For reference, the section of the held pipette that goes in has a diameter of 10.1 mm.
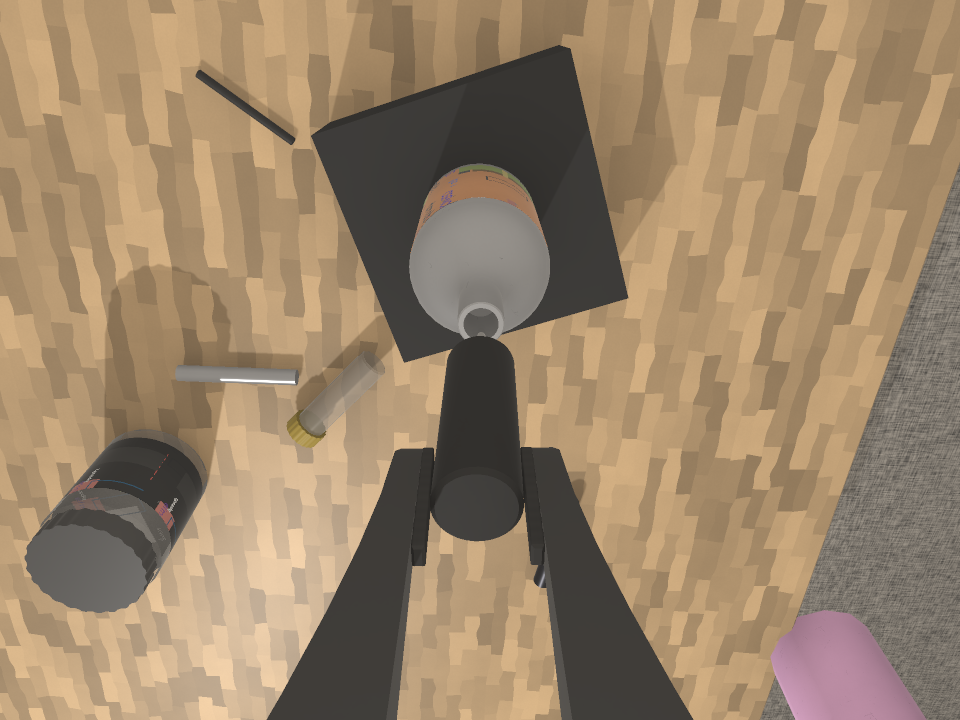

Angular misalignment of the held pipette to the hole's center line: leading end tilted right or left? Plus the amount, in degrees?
1° right
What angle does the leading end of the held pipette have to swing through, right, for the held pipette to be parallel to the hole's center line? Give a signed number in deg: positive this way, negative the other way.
-1
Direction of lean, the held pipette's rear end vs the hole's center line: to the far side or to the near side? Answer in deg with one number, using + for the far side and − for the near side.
1
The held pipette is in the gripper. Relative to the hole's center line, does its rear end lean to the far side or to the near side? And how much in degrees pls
1° to the far side
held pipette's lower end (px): (481, 335)
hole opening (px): (481, 324)
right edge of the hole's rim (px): (498, 324)
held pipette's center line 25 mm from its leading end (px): (480, 377)
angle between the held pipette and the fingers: 1°
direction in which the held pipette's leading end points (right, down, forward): [0.01, -0.45, 0.89]
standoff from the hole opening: 9.2 mm
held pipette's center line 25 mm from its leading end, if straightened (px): (482, 376)
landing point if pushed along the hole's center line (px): (481, 322)
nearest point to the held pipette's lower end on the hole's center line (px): (481, 337)
